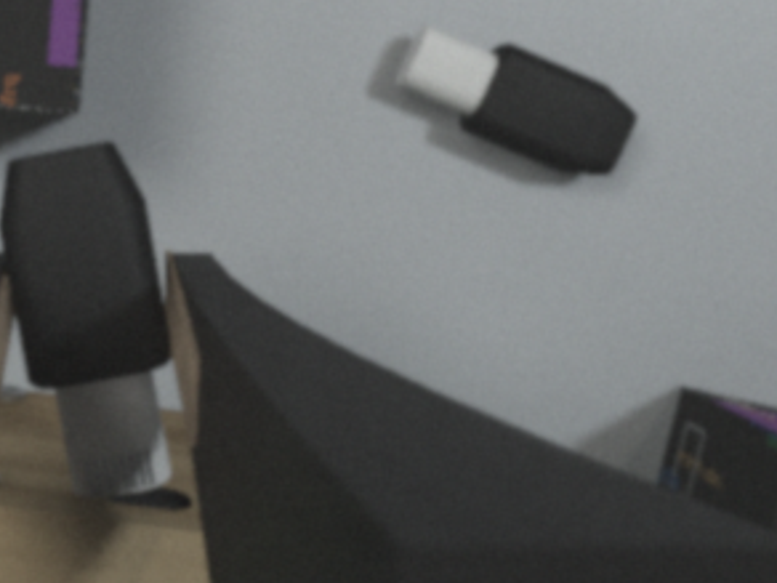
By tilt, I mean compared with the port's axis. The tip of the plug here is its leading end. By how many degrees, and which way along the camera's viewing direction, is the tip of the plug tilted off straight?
3° away from the camera
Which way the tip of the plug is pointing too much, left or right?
It points too much to the right.
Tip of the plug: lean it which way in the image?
Left
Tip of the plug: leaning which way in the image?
Right
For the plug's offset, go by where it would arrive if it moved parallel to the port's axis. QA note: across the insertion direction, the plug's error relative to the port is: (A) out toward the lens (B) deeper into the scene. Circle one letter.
A
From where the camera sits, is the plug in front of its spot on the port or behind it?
in front
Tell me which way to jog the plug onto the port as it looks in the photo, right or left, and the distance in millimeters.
Right, 2.3 millimeters
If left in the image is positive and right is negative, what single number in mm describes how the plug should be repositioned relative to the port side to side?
-2.3 mm
